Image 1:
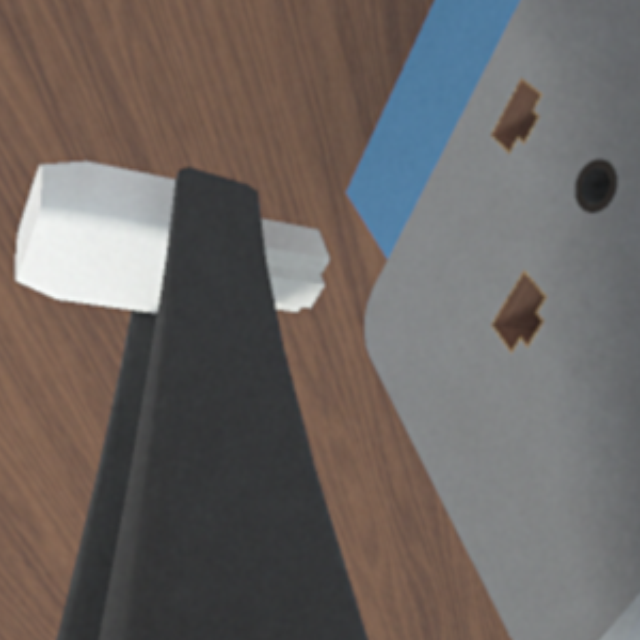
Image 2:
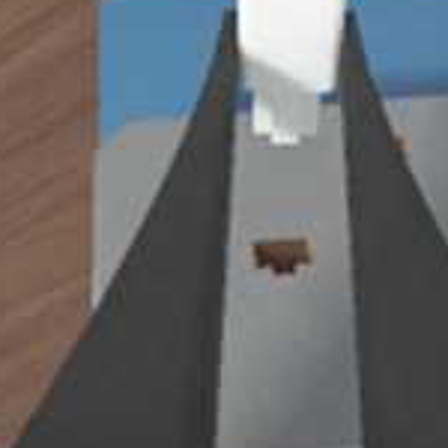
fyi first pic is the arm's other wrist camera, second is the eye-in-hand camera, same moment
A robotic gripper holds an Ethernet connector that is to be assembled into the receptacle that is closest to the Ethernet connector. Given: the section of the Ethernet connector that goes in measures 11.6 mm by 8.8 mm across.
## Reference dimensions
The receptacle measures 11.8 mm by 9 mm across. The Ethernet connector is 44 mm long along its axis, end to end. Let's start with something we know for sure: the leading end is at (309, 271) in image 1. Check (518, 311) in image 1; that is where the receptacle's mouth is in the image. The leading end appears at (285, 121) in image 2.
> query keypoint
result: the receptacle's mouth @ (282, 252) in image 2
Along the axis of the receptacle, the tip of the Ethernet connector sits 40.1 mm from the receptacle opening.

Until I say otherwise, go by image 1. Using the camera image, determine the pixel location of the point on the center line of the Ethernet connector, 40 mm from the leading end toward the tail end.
(56, 227)
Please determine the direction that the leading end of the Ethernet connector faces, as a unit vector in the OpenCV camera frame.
[0.91, 0.20, 0.36]
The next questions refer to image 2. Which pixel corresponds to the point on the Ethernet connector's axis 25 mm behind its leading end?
(289, 25)
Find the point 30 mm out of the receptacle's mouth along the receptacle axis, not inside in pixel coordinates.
(283, 161)
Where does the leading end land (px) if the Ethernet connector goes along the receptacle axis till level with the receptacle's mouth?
(283, 247)
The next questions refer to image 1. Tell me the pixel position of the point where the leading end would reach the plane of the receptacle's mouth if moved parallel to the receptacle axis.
(515, 304)
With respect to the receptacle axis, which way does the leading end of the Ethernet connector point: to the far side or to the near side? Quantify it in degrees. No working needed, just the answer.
Far side, 2 deg
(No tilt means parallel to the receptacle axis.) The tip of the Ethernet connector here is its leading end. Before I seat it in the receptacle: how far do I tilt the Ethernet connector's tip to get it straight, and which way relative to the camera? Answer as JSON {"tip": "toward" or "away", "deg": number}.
{"tip": "toward", "deg": 2}
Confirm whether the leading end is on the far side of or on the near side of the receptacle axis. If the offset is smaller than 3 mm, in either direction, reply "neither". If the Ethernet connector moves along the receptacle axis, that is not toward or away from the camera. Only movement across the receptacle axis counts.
neither
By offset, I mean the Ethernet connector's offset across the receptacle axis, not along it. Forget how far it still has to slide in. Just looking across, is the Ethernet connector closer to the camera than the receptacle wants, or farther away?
farther away
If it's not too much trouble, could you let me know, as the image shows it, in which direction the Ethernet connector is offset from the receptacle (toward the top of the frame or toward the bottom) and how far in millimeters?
Toward the top of the frame, 1.1 mm
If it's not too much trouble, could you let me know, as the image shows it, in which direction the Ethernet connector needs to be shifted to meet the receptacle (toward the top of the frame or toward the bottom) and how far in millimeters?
Toward the bottom of the frame, 1.1 mm
